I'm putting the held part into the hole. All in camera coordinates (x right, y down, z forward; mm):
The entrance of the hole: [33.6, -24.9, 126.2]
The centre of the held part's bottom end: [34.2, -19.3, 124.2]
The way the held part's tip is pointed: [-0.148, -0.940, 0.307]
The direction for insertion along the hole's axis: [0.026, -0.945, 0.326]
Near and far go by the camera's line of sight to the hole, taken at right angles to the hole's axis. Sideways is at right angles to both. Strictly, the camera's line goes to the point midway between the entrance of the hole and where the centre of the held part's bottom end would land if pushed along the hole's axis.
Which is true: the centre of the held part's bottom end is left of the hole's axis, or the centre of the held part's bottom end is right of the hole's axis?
Right
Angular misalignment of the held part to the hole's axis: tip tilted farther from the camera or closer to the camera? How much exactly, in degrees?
4° closer
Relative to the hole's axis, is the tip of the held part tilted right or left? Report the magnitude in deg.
9° left
